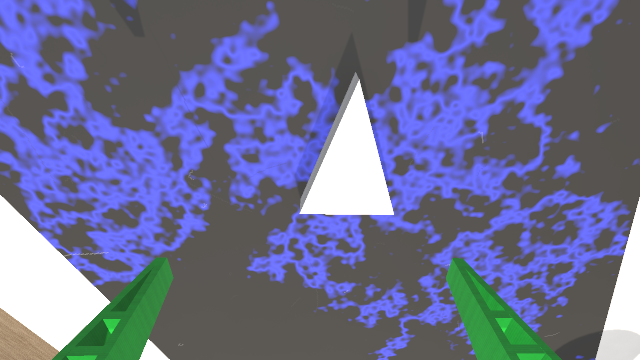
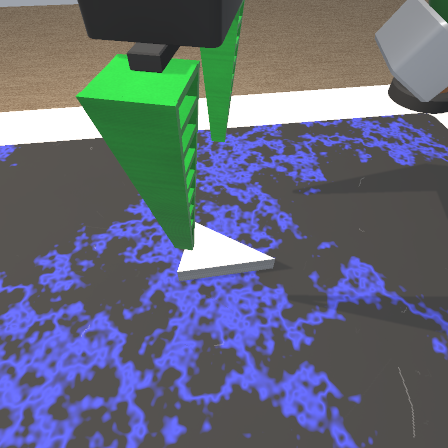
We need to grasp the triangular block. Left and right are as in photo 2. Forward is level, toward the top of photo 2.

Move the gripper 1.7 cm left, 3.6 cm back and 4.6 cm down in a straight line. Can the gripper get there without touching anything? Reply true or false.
true
